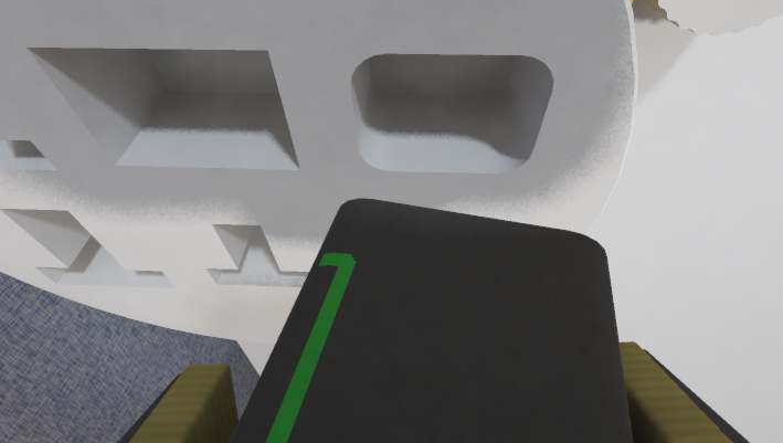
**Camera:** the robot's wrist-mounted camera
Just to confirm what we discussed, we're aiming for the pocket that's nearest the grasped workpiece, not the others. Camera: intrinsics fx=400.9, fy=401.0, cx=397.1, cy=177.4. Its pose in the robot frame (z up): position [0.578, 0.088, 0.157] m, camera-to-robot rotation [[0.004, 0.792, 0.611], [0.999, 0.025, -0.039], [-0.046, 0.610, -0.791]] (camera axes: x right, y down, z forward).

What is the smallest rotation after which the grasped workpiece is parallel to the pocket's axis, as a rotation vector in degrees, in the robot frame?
[-11, 2, 2]

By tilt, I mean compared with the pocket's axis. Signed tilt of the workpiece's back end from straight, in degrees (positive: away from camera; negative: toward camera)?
-3.8°

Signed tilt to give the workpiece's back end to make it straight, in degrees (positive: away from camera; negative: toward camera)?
+3.8°

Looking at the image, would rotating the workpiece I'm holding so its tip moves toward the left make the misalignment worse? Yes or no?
No

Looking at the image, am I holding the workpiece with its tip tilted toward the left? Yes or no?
No

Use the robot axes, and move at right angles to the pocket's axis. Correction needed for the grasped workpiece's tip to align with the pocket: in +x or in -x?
+x

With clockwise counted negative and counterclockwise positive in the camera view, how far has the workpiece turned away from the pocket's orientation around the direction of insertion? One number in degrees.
+2.0°

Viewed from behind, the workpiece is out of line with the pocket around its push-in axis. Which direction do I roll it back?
Clockwise

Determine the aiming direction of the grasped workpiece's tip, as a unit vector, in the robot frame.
[-0.12, 0.20, -0.97]

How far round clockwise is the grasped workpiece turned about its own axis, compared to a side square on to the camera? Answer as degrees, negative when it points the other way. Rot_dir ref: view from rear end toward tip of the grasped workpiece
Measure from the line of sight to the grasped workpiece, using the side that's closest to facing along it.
-1.4

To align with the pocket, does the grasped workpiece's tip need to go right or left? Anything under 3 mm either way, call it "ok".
ok

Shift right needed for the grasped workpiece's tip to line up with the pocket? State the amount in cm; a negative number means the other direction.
-0.05

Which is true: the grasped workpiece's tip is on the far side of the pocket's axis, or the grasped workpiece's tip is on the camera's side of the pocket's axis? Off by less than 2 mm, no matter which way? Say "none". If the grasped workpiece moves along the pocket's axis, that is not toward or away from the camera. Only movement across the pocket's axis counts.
camera's side
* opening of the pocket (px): (447, 121)
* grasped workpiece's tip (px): (459, 269)
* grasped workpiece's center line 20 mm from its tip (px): (438, 395)
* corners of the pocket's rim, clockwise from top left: (346, 53), (563, 55), (525, 174), (360, 170)
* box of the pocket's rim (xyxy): [346, 53, 563, 174]
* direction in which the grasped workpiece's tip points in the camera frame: [0.25, -0.68, 0.69]
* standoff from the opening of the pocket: 4.19 cm
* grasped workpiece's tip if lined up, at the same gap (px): (456, 276)
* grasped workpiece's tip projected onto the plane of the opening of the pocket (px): (448, 113)
